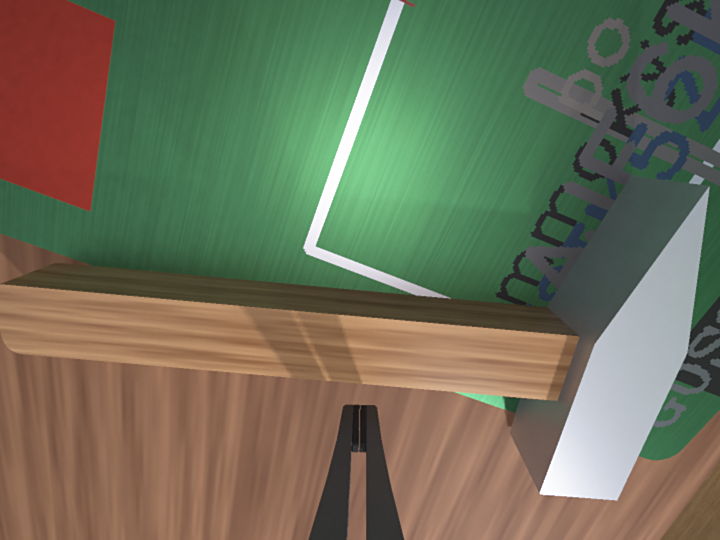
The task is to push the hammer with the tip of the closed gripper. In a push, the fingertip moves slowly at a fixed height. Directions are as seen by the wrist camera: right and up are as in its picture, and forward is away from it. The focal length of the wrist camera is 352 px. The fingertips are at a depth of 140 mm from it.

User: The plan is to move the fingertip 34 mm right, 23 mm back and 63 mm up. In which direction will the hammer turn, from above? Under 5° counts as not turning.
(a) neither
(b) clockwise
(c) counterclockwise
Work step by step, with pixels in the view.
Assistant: The push goes from (360, 408) to (464, 245).
In the view, it goes mostly up.
The center of mass is at (562, 366). Projected to the push's height, it's at (551, 352).
The push's line passes left of the center of mass.
Pushing up, left of the center of mass, turns it clockwise.
Answer: b

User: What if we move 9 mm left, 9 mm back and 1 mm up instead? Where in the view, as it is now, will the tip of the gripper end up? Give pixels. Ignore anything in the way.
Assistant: (334, 415)
